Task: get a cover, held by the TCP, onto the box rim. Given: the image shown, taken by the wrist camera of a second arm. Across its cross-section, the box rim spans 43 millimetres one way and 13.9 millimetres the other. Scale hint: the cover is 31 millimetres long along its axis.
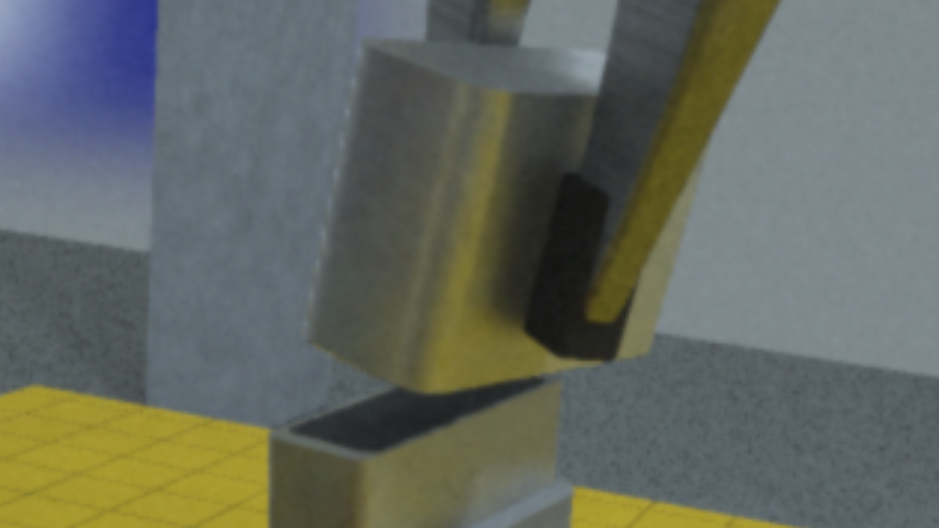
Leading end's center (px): (486, 343)
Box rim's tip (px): (424, 403)
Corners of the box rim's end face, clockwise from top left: (260, 434), (474, 356), (568, 377), (364, 462)
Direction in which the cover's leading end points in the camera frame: [-0.23, 0.86, 0.46]
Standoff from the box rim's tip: 6.8 mm
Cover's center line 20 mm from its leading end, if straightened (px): (497, 165)
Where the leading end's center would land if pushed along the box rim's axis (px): (483, 400)
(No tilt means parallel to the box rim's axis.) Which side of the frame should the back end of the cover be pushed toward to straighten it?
Left
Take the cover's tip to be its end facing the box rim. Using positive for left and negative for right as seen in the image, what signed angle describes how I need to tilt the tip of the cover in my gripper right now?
-10°
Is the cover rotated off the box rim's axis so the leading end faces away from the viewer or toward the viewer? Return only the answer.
Away
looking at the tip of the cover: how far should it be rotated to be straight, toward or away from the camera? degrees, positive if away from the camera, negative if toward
-2°
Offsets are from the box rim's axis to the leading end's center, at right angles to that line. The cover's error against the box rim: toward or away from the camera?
Away
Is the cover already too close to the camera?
No
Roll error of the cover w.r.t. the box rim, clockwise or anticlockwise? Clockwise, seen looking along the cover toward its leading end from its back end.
Clockwise
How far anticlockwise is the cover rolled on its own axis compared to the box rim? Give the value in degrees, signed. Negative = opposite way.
-5
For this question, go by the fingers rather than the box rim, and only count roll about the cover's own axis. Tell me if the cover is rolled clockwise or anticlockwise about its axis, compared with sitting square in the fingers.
Anticlockwise
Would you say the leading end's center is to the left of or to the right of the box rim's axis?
Right
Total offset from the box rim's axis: 7.3 mm
